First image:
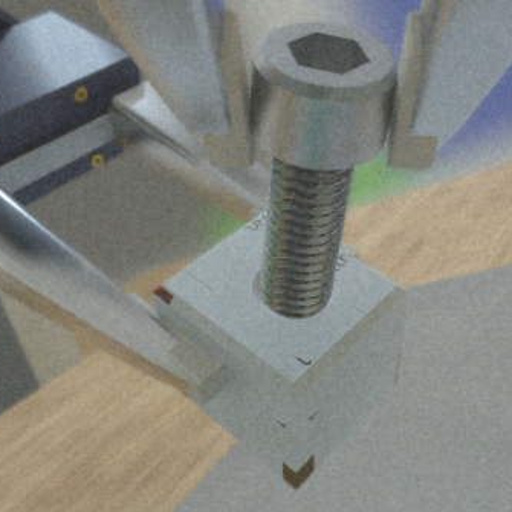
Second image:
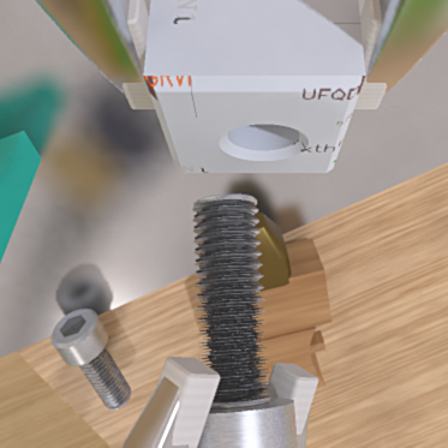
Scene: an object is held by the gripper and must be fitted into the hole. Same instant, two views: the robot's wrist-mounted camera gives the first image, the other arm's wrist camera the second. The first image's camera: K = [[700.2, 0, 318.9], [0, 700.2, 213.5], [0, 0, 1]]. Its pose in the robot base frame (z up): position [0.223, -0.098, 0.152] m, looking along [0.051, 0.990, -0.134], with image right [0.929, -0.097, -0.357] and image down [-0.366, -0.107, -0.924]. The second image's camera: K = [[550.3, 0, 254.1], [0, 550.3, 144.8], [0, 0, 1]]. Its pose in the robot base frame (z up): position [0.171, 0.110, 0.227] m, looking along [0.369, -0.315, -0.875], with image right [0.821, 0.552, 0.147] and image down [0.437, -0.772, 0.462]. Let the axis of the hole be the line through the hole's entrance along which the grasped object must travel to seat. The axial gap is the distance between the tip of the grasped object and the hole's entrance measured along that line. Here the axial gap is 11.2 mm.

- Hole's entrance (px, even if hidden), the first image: (294, 285)
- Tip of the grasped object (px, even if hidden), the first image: (295, 293)
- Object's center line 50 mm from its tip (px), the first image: (321, 101)
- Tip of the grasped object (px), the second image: (224, 201)
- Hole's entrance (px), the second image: (263, 144)
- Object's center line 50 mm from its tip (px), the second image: (237, 434)
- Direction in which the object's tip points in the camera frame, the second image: [-0.07, -0.94, 0.34]
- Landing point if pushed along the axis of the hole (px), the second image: (225, 158)
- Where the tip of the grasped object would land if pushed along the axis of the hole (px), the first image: (295, 326)
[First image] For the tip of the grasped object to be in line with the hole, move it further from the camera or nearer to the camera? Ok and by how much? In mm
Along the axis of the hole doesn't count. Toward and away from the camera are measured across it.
Further, 12.8 mm
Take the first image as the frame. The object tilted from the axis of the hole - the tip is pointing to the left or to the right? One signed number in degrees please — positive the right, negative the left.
-6
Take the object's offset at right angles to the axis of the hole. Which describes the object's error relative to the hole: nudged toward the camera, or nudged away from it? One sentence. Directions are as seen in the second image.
It's nudged away from the camera.
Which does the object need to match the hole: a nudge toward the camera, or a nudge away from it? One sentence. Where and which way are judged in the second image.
It needs a nudge toward the camera.
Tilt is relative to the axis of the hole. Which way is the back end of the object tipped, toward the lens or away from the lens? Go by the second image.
Away from the lens
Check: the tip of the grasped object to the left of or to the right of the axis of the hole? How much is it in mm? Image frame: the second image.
Left, 9.1 mm
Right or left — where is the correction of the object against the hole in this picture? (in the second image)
Right
